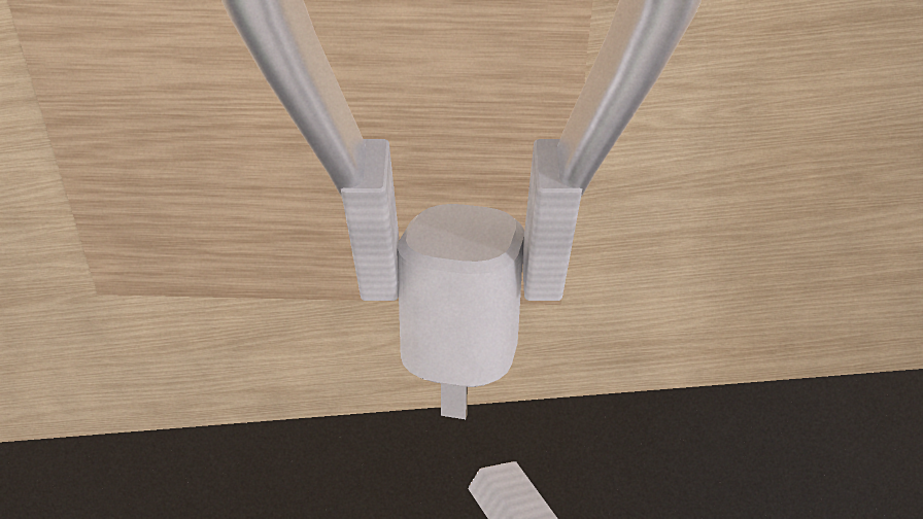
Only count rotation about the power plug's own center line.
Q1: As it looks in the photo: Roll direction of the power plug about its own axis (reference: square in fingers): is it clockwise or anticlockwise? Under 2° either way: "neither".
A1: clockwise

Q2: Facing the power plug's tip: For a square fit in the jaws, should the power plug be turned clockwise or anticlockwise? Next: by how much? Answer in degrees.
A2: clockwise, 13°

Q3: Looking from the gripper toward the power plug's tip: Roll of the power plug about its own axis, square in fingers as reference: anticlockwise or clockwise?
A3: clockwise
